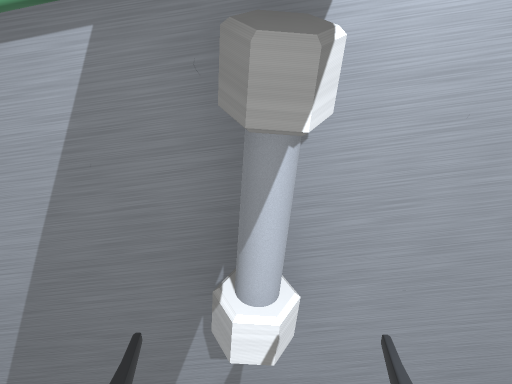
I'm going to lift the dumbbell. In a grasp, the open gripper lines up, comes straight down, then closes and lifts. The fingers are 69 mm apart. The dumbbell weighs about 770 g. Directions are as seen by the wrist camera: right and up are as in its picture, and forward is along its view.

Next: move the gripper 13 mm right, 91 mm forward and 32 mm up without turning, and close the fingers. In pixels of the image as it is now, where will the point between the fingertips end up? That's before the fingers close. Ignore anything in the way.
(284, 212)

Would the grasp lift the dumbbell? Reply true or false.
true
